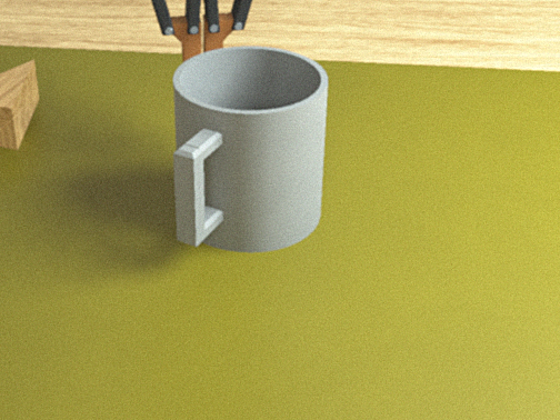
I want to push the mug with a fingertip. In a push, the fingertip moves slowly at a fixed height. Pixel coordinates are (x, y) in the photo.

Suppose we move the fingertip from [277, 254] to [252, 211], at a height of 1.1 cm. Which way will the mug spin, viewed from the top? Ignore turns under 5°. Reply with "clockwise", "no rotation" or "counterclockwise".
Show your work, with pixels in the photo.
In the photo, it goes mostly up.
The center of mass is at [244, 162]. Projected to the push's height, it's at [244, 199].
The push's line passes through the center of mass.
Pushing up, through the center of mass, slides it with almost no turn.
Answer: no rotation
